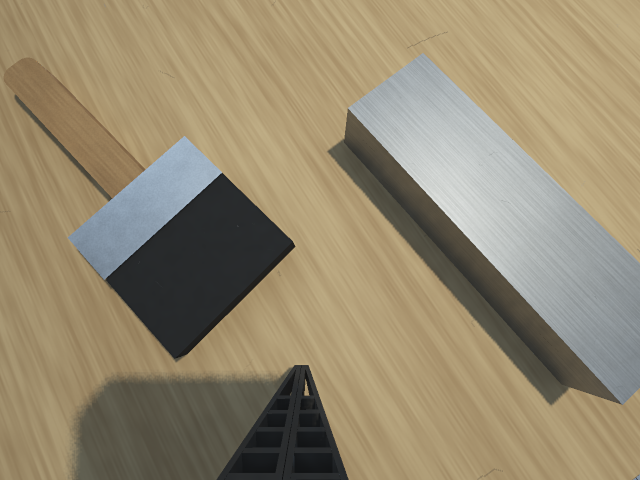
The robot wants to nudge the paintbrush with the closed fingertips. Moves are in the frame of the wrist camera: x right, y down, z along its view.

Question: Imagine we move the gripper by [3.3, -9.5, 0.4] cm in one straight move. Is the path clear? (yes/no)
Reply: no

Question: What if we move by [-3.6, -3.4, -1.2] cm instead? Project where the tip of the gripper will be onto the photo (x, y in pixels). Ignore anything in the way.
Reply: [202, 289]
